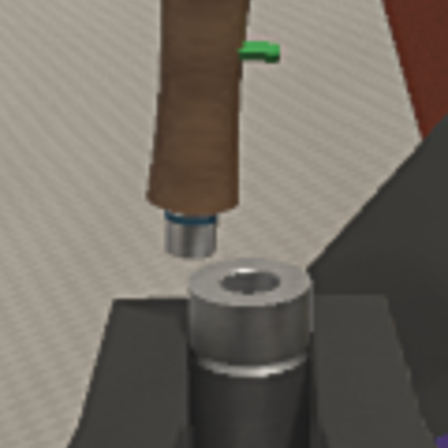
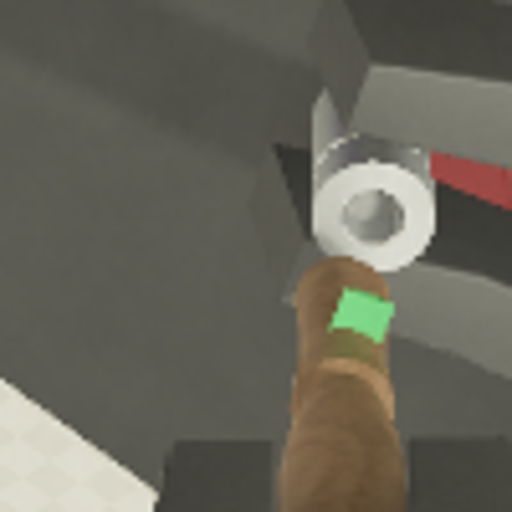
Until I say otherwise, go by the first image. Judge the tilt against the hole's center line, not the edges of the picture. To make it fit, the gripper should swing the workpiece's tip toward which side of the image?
Right
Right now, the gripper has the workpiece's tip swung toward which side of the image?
Left
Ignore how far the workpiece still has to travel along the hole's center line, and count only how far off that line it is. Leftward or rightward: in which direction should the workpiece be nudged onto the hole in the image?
Rightward
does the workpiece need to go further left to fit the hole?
no
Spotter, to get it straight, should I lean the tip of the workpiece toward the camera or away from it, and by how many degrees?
Away from the camera, 2°
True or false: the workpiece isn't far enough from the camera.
False
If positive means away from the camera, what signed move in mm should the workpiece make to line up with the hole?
-1.3 mm
